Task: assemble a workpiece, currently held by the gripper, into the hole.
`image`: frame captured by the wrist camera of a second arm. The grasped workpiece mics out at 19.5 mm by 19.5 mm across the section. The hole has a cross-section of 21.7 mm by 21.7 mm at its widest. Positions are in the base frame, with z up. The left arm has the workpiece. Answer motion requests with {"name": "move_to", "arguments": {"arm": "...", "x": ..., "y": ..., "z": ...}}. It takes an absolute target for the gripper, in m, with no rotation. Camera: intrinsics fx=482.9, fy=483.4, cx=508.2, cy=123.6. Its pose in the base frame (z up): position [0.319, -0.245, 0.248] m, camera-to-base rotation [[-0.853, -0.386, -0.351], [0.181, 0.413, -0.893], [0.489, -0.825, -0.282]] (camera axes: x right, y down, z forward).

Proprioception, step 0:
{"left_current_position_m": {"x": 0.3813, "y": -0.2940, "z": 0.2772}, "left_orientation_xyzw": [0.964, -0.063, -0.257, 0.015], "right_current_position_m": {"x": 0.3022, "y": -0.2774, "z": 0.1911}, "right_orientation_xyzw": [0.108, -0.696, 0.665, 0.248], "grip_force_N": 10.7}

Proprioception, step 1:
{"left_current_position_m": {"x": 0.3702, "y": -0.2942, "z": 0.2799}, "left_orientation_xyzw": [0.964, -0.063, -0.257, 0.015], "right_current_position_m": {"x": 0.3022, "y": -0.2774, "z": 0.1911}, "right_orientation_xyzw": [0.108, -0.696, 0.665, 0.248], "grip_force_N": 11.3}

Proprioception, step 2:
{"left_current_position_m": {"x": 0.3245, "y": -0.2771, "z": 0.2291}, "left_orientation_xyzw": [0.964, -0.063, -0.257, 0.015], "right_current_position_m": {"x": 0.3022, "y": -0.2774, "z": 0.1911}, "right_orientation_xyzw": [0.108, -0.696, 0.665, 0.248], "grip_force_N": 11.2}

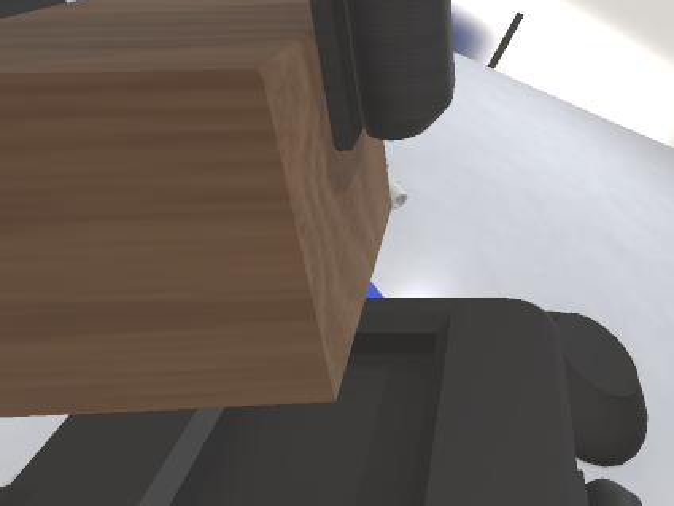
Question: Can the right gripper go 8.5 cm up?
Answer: {"name": "move_to", "arguments": {"arm": "right", "x": 0.3022, "y": -0.2774, "z": 0.2761}}

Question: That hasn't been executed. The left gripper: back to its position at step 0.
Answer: {"name": "move_to", "arguments": {"arm": "left", "x": 0.3813, "y": -0.2940, "z": 0.2772}}

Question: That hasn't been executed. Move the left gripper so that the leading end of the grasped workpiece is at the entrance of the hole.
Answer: {"name": "move_to", "arguments": {"arm": "left", "x": 0.3126, "y": -0.2828, "z": 0.2112}}

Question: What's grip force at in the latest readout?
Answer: 11.2 N
